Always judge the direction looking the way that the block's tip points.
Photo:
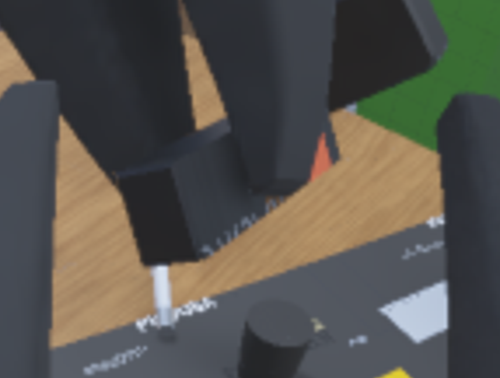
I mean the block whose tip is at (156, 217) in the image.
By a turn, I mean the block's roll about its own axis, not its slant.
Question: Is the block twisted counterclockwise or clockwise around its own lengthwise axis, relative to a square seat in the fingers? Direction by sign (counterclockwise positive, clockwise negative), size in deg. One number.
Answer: 12
